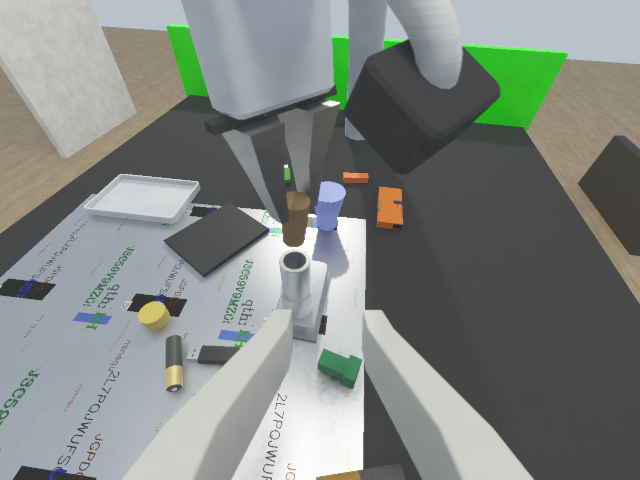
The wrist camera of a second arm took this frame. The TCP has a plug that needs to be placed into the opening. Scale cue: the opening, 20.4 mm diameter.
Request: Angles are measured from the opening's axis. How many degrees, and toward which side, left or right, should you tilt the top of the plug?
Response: 5 degrees, left
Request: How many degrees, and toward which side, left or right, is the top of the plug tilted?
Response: 5 degrees, right
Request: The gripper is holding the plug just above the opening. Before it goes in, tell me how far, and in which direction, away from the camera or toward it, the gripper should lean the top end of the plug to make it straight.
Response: 3 degrees, away from the camera
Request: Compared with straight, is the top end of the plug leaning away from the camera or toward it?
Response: Toward
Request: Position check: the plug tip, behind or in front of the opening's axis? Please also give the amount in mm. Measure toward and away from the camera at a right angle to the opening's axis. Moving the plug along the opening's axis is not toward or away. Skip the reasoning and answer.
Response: behind, 3.7 mm
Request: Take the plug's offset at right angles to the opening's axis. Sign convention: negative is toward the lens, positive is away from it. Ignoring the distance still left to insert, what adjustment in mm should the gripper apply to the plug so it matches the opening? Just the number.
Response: -3.7
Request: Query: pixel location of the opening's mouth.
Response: [294, 260]
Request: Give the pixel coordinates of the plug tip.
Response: [293, 239]
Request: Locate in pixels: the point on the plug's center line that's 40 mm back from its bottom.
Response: [295, 202]
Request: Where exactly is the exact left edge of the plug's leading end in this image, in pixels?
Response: [282, 239]
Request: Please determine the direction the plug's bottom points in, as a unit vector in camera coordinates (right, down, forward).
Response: [-0.10, 0.67, 0.74]
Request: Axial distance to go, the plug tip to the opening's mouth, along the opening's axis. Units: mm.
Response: 22.3 mm
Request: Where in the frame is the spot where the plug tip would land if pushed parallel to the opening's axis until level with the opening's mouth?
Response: [294, 256]
